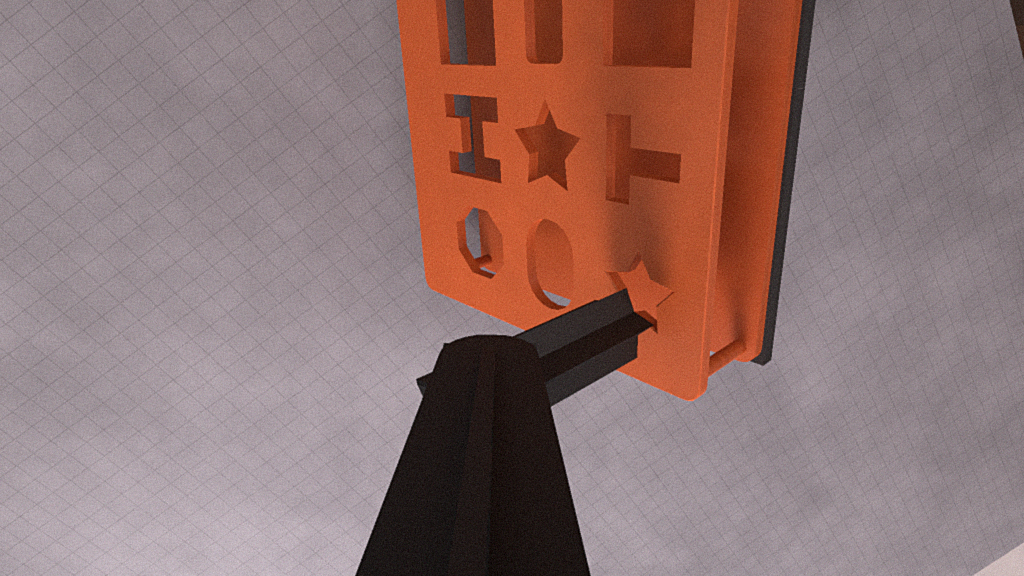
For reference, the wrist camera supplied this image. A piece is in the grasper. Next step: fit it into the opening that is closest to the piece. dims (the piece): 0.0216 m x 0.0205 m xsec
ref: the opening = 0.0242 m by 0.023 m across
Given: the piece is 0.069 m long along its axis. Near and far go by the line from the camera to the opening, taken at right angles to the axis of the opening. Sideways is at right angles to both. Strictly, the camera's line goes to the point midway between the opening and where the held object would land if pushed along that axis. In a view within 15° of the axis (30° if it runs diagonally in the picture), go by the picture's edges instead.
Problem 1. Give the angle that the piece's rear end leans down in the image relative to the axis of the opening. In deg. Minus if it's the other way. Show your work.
Tip at (623, 321)
30 mm back along its center line: (555, 355)
If it were straight, that would be at (553, 357)
The difference has a component of 1.1 px up in the image
At about 3.74 px/mm, that's 1.1 / 3.74 = 0.3 mm
Its rear end leans asin(0.3 / 30) = 1° that way, so its tip points down in the image
=> -1
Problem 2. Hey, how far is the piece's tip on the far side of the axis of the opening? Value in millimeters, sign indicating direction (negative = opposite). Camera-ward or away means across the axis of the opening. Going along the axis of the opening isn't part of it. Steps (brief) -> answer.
Tip at (623, 321), opening at (637, 293)
Gap along the axis ≈ 7.4 mm
Pushed straight in, it lands at (639, 313)
Its miss has a component of 7.5 px farther from the camera
Scale that way ≈ 2.45 px/mm
Offset = 7.5 / 2.45 = 3.1 mm
=> 3.1
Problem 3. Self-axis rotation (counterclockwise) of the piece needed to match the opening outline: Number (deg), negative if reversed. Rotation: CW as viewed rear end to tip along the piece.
4
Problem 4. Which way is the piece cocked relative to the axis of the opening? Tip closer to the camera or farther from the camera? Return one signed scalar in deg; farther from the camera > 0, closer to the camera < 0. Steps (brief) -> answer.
If it were straight, the piece would be seen about 45° from end-on
It's seen about 42° from end-on
Its rear end leans 45 - 42 = 3° closer to the camera, so its tip points farther from the camera
=> 3
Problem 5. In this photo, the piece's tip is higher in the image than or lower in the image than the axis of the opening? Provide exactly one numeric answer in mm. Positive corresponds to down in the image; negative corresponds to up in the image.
5.7
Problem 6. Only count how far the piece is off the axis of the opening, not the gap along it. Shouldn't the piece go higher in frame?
Yes
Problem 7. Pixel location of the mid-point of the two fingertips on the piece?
(490, 381)
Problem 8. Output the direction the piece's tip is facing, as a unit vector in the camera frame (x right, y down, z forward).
[0.72, -0.27, 0.64]
